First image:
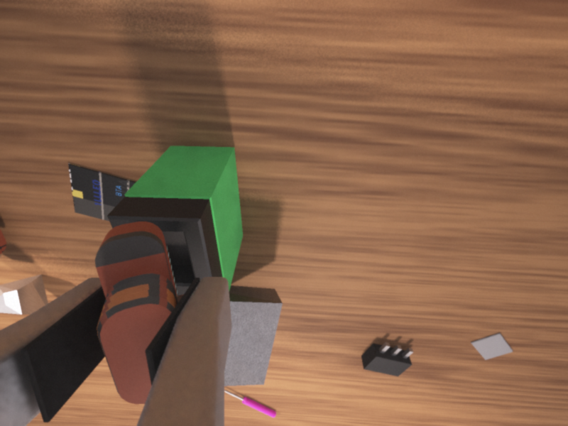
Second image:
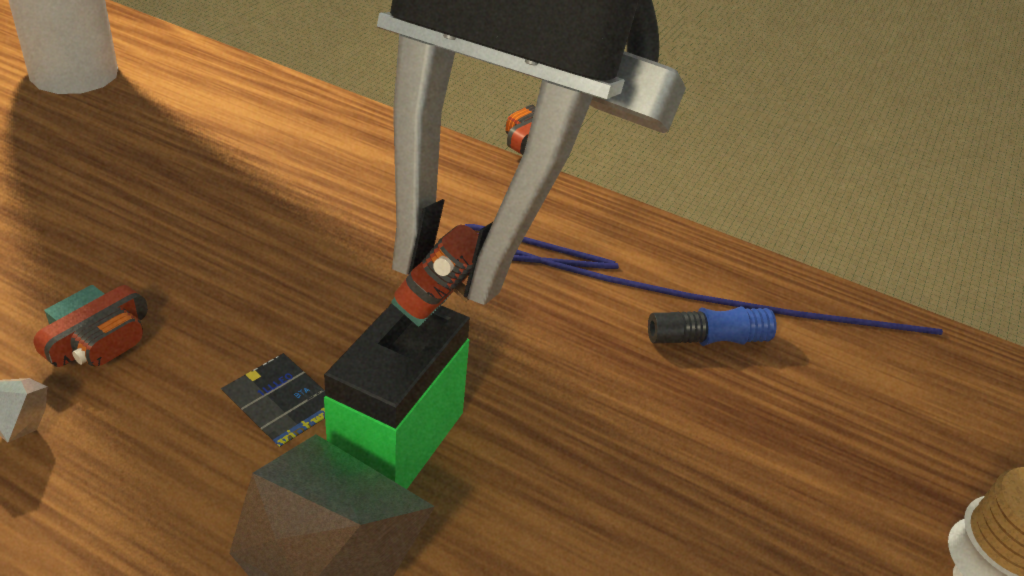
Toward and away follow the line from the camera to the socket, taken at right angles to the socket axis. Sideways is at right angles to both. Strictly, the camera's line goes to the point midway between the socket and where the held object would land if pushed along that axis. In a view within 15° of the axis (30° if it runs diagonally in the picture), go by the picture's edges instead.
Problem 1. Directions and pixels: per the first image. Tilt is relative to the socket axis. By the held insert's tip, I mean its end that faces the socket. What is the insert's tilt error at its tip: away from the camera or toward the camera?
The tip is off by 28° away from the camera.
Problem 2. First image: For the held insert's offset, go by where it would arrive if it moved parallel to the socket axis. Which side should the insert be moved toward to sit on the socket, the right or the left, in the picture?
right
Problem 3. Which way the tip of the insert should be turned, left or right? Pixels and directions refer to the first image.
It should be turned to the right.
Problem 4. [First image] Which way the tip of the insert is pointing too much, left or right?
It points too much to the left.
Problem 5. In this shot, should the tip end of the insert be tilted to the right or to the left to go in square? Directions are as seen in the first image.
It should be tilted to the right.
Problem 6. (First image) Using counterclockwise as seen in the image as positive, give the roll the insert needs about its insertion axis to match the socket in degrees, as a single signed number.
-2
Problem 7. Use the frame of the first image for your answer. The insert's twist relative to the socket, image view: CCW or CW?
CCW
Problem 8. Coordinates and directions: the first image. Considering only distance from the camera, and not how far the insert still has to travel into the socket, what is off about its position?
It is too close to the camera
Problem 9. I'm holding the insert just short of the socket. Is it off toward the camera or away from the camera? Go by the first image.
It's off toward the camera.
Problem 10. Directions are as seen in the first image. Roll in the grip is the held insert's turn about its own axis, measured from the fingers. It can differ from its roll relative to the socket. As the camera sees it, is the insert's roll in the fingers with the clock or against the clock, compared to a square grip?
against the clock
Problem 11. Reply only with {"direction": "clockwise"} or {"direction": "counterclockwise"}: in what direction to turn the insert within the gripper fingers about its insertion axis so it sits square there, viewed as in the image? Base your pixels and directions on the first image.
{"direction": "clockwise"}
